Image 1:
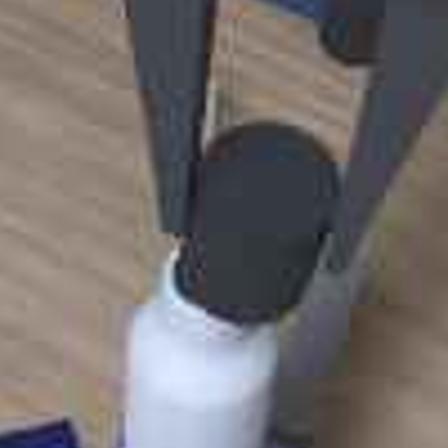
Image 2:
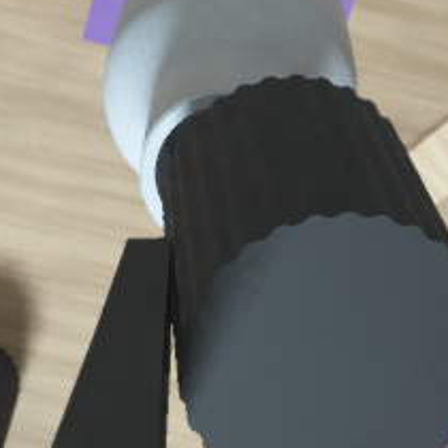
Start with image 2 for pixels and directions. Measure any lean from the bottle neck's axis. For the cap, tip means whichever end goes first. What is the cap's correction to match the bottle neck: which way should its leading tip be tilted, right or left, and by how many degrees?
Right, 6 degrees
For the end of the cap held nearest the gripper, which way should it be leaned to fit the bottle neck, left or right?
left
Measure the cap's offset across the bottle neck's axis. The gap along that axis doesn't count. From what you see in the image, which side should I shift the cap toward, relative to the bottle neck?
The left
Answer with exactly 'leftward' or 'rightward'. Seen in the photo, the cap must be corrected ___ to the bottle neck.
leftward
